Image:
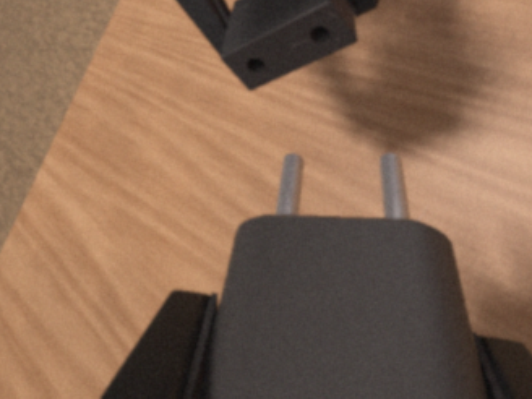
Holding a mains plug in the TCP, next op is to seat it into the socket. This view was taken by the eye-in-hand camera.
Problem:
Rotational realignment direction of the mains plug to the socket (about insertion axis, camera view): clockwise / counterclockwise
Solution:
counterclockwise
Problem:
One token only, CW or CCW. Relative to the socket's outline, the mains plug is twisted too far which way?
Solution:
CW
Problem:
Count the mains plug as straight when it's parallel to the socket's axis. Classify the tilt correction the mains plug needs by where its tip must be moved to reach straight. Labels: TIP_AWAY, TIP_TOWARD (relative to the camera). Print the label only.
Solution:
TIP_TOWARD
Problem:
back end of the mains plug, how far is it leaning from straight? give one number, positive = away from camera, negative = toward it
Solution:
-5°
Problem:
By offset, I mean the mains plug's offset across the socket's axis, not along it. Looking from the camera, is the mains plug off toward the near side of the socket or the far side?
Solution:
Far side
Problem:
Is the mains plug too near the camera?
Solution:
No
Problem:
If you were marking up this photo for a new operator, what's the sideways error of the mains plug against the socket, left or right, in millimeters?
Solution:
Right, 11.7 mm
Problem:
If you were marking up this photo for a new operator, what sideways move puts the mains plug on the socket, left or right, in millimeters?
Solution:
Left, 11.7 mm
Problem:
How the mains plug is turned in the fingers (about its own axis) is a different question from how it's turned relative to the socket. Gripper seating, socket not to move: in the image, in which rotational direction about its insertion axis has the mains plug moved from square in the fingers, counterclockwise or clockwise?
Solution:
Counterclockwise
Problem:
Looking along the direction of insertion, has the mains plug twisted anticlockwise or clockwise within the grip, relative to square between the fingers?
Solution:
anticlockwise
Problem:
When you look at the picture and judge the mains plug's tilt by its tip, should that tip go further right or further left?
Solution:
The tip should go further left.
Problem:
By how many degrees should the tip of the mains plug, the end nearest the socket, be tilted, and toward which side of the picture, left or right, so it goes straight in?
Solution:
4° to the left
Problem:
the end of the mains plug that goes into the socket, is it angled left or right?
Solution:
right
